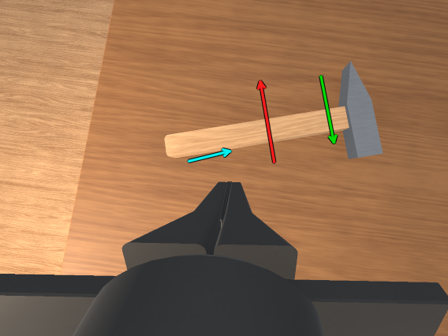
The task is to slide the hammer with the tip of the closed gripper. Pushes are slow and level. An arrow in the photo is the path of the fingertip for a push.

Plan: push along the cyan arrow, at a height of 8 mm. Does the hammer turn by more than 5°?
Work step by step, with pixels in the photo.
The push goes from (188, 161) to (229, 151).
In the photo, it goes mostly right.
The center of mass is at (345, 120).
The push's line passes through the center of mass.
Pushing right, through the center of mass, slides it with almost no turn.
Answer: No.
